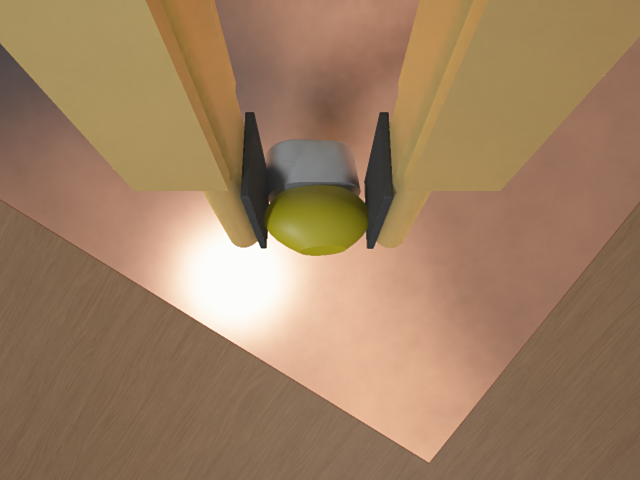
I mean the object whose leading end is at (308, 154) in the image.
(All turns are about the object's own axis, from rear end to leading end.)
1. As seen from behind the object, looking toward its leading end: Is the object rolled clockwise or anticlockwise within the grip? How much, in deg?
15° clockwise

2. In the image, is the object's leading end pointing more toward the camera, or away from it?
Away

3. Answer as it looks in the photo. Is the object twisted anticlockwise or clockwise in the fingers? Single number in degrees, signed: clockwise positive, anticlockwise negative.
15
